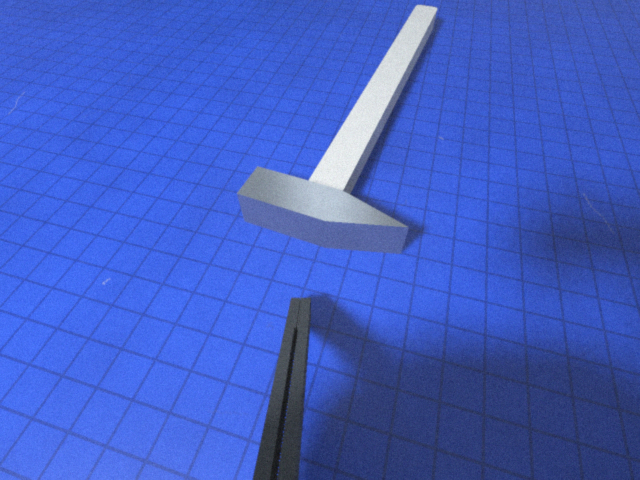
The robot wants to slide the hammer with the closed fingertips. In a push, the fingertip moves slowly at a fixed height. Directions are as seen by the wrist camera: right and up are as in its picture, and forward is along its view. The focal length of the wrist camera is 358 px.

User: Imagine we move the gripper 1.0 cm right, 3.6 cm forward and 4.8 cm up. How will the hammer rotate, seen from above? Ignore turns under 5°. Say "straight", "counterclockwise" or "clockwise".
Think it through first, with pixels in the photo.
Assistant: The push goes from [301, 307] to [323, 205].
In the photo, it goes mostly up.
The center of mass is at [325, 183]. Projected to the push's height, it's at [325, 189].
The push's line passes through the center of mass.
Pushing up, through the center of mass, slides it with almost no turn.
Answer: straight

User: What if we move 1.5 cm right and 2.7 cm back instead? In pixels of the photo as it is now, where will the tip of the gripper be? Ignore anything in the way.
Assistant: [339, 322]

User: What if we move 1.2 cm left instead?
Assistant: [272, 307]

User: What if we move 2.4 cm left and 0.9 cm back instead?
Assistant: [240, 312]

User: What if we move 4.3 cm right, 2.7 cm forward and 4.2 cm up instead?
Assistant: [389, 213]
